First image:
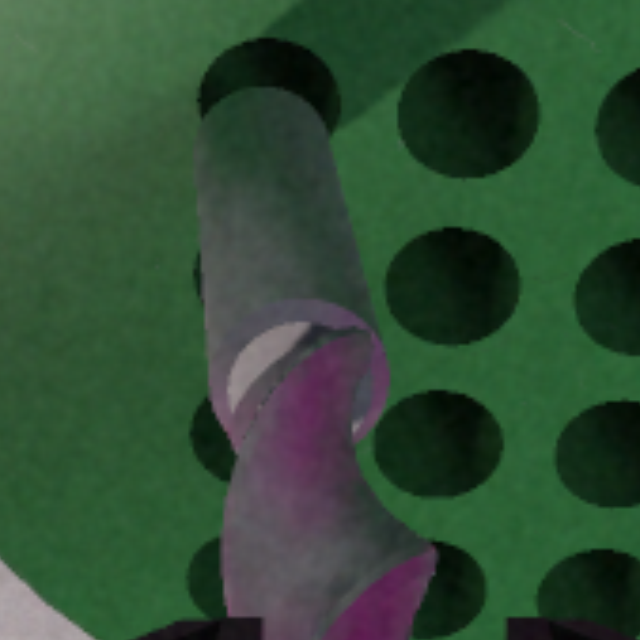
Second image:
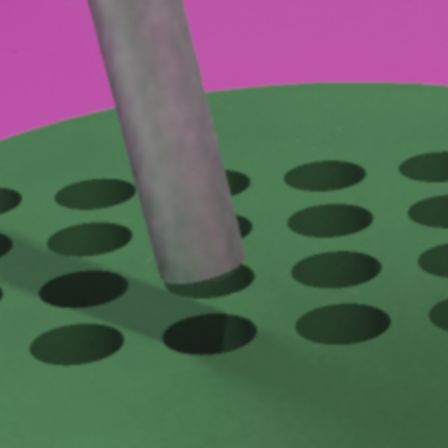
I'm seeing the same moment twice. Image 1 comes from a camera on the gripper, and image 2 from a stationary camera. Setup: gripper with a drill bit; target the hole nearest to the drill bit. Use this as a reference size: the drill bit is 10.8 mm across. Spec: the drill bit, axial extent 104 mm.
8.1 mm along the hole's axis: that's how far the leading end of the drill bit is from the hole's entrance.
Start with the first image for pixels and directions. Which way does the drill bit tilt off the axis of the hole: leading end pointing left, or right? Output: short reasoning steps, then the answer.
Leading end at x=261, y=148
50 mm back along its center line: x=304, y=410
If it were straight, that would be at x=219, y=522
The difference has a component of 71.2 px right
At about 17.1 px/mm, that's 71.2 / 17.1 = 4.2 mm
Its back end leans asin(4.2 / 50) = 5° that way, so its leading end points left
Answer: left
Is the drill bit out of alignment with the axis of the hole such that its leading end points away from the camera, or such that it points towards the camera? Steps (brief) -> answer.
Leading end at x=261, y=148
50 mm back along its center line: x=304, y=410
If it were straight, that would be at x=219, y=522
The difference has a component of 111.6 px towards the camera
At about 14.09 px/mm, that's 111.6 / 14.09 = 7.9 mm
Its back end leans asin(7.9 / 50) = 9° that way, so its leading end points away from the camera
Answer: away
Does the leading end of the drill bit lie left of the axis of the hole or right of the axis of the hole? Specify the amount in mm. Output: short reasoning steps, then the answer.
Leading end at x=261, y=148, hole at x=269, y=104
Gap along the axis ≈ 8.1 mm
Pushed straight in, it lands at x=266, y=104
Its miss has a component of 3.2 px left
Scale that way ≈ 12.09 px/mm
Offset = 3.2 / 12.09 = 0.3 mm
Answer: left, 0.3 mm
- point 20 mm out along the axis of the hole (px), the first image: x=257, y=217
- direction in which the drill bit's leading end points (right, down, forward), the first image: [-0.09, -0.36, 0.93]
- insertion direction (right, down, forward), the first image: [0.01, -0.49, 0.87]
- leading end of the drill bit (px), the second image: x=204, y=274
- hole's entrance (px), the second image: x=209, y=333
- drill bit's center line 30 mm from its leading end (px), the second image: x=143, y=35
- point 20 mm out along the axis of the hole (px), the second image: x=195, y=182
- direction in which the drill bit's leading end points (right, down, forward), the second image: [0.23, 0.89, 0.39]
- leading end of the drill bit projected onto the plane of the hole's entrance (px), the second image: x=210, y=334
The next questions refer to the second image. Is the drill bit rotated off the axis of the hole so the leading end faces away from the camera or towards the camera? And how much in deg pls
towards, 6 degrees
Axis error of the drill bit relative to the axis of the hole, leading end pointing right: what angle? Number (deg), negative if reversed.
9
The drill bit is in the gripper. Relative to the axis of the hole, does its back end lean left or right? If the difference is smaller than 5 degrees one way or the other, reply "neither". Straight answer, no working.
left
